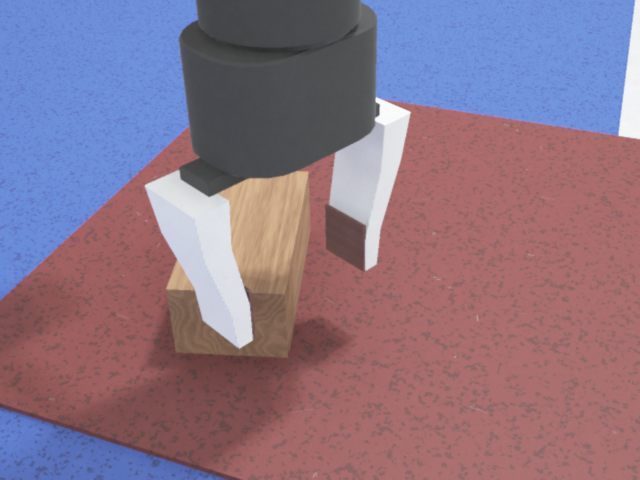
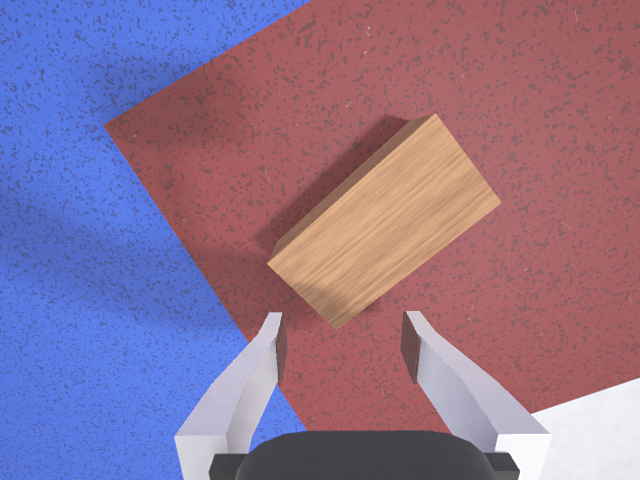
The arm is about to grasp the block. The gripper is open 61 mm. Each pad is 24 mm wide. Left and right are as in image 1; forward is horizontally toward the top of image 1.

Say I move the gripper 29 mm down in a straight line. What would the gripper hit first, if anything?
Nothing
